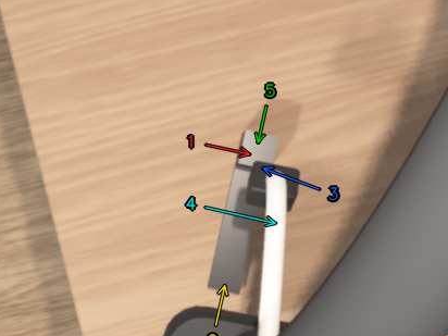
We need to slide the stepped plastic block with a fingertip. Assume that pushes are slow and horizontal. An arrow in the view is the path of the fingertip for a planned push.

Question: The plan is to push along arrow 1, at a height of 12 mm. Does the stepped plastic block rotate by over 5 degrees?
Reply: Yes.
